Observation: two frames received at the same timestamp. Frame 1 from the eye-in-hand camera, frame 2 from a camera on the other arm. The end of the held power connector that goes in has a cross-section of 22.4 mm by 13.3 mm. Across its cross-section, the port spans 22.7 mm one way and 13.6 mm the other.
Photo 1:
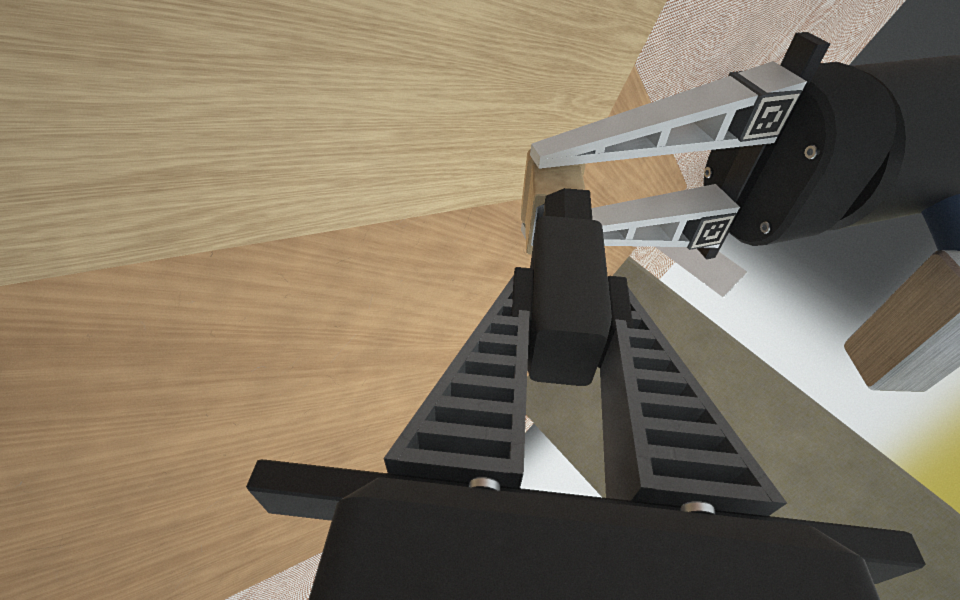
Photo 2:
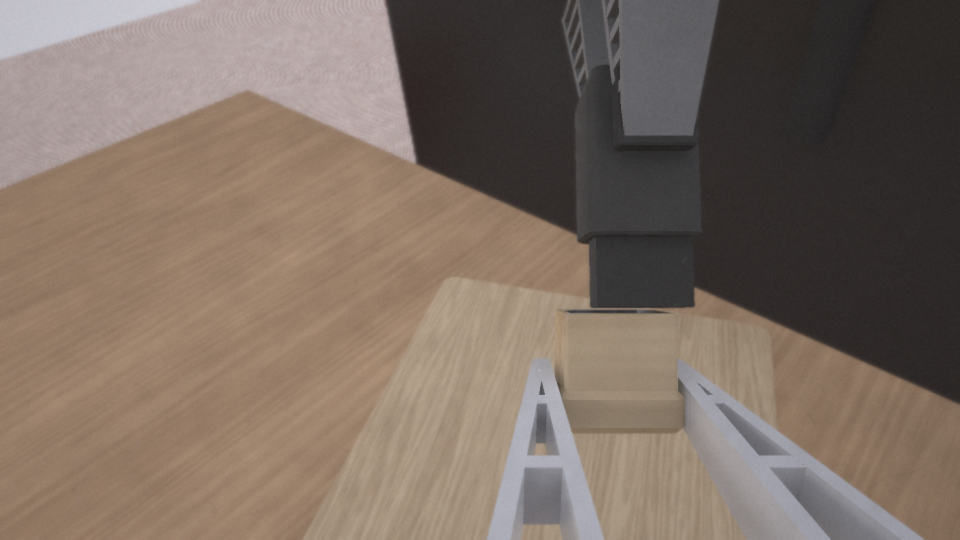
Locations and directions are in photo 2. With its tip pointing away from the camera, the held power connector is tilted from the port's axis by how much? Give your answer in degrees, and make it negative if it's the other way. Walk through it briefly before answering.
Tip at (637, 307)
30 mm back along its center line: (634, 185)
If it were straight, that would be at (636, 184)
The difference has a component of 1.3 px further from the camera
At about 0.7 px/mm, that's 1.3 / 0.7 = 1.9 mm
Its rear end leans asin(1.9 / 30) = 4° that way, so its tip points nearer to the camera
Answer: -4
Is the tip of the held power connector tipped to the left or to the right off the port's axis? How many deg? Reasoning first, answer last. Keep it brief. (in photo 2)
Tip at (637, 307)
30 mm back along its center line: (634, 185)
If it were straight, that would be at (636, 184)
The difference has a component of 2.3 px to the left
At about 4.26 px/mm, that's 2.3 / 4.26 = 0.5 mm
Its rear end leans asin(0.5 / 30) = 1° that way, so its tip points to the right
Answer: right, 1 degree
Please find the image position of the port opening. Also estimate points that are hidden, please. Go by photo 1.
(555, 227)
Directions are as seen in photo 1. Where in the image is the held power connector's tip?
(563, 216)
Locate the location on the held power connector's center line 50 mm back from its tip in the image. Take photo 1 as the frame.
(565, 337)
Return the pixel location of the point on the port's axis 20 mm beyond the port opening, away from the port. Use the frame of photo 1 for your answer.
(559, 269)
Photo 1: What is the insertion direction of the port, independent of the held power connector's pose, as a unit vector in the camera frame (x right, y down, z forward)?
[0.03, -0.74, 0.67]
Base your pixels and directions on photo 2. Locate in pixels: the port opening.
(612, 311)
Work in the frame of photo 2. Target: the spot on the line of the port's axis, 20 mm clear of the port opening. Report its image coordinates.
(612, 229)
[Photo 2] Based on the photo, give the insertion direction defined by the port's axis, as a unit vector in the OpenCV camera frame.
[0.00, 1.00, -0.02]
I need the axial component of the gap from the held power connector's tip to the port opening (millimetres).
1.0 mm
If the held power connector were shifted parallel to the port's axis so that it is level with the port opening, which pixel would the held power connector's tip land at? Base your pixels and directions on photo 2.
(637, 312)
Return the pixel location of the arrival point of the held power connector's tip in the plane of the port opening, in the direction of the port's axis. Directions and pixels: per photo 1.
(562, 214)
